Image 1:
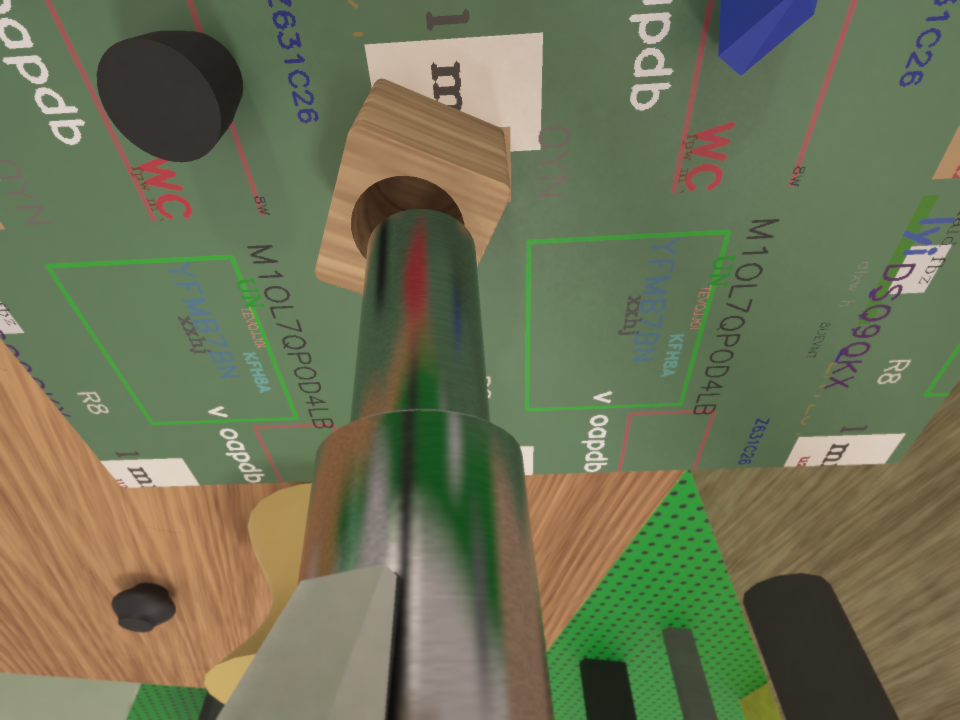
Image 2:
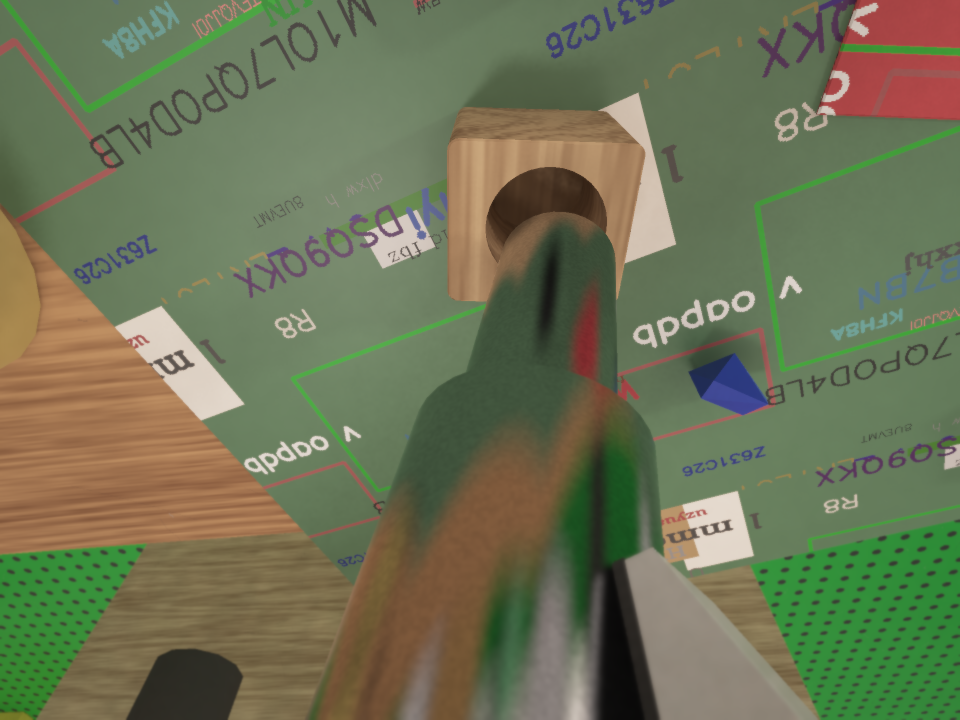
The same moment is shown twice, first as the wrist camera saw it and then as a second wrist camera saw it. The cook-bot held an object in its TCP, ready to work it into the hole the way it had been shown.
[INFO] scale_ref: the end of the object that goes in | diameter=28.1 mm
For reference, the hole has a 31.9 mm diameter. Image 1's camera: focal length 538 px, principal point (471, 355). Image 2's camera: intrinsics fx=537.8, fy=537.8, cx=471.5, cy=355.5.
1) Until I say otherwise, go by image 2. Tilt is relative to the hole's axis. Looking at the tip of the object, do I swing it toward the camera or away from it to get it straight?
Away

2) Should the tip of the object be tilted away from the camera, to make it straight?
Yes

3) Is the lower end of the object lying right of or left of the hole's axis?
Right

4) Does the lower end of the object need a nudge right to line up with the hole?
No

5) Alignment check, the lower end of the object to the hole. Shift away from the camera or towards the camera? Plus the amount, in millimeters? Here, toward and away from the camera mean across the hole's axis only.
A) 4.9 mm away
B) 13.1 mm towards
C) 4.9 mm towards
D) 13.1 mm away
C
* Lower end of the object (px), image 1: (422, 253)
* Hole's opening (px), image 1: (408, 231)
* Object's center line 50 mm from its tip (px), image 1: (420, 417)
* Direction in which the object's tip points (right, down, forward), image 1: [-0.05, -0.79, 0.61]
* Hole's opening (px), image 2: (545, 228)
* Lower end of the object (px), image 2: (557, 264)
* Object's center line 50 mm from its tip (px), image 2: (536, 408)
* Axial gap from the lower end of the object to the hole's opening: 12.9 mm
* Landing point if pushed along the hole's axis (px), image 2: (552, 244)
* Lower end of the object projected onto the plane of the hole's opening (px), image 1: (425, 230)
